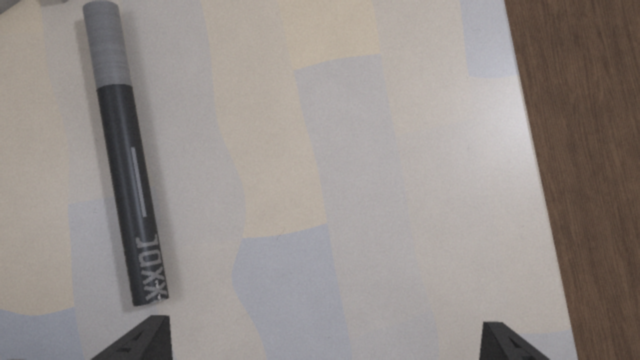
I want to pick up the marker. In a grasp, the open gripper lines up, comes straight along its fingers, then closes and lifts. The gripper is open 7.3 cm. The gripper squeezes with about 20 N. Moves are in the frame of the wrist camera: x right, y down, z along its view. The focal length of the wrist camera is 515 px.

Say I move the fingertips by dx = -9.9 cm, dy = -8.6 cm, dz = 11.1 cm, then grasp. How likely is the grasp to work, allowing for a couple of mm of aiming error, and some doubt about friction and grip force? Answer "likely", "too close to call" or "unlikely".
unlikely

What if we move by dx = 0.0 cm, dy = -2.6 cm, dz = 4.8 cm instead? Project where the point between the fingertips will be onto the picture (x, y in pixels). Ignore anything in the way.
[323, 218]

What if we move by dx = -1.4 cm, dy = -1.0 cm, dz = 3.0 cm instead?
[276, 278]

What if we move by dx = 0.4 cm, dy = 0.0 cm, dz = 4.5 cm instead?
[336, 300]

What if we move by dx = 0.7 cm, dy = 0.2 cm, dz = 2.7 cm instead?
[347, 321]

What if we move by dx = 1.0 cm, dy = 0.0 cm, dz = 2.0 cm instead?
[360, 321]
